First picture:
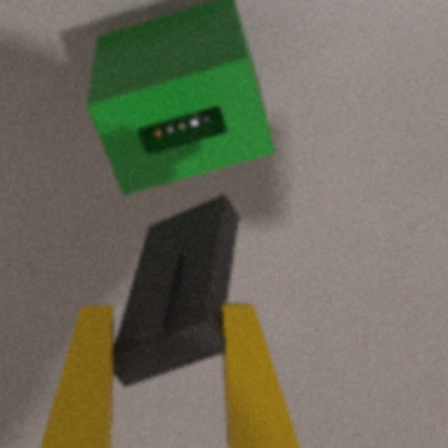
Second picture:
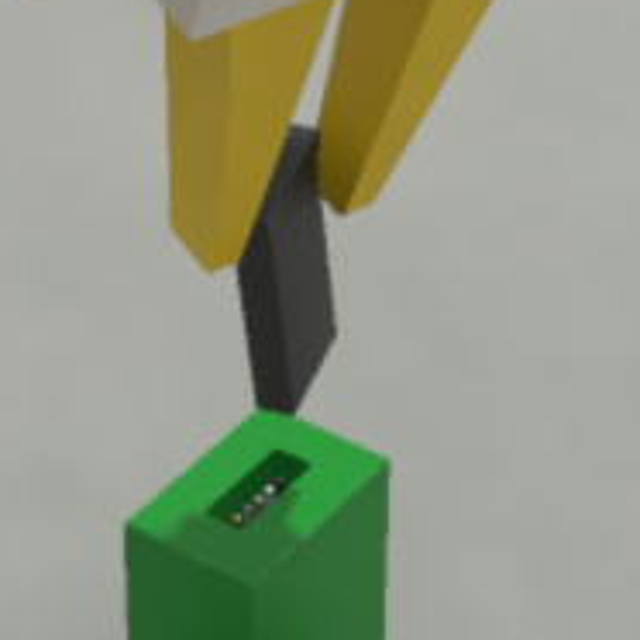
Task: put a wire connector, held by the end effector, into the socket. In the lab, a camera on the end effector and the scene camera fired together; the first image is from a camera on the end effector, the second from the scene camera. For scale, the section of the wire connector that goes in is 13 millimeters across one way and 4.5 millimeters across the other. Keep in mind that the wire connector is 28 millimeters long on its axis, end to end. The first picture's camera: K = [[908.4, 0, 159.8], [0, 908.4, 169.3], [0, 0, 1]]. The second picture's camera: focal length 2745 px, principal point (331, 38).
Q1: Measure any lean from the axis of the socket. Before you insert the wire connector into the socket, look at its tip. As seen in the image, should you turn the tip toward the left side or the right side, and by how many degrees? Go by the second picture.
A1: The left side, 6 degrees

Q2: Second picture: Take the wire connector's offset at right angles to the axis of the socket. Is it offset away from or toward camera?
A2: Toward

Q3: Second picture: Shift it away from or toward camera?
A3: Away

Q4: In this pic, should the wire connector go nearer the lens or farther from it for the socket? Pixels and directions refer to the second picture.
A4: Farther

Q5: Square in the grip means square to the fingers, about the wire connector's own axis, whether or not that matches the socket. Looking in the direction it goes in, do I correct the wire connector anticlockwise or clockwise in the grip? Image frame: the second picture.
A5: clockwise

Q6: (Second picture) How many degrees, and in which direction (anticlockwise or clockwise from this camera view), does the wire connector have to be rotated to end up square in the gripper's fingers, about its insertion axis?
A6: 31°, clockwise

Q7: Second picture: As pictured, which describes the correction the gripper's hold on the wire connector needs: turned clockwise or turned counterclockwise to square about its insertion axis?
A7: It needs to be turned clockwise.

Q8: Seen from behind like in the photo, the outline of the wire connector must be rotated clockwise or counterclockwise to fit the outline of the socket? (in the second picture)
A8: clockwise

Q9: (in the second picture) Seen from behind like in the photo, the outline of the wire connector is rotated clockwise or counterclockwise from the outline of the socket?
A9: counterclockwise

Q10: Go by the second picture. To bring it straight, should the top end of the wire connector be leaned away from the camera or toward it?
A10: Lean it 7 degrees away from the camera.

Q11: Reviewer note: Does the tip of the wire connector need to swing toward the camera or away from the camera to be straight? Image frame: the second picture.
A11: The tip needs to swing 7° toward the camera.

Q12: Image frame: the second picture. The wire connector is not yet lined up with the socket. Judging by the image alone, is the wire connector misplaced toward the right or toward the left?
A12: Toward the right

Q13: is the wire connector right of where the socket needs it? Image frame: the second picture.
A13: yes

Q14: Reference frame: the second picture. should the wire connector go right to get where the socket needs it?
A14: no
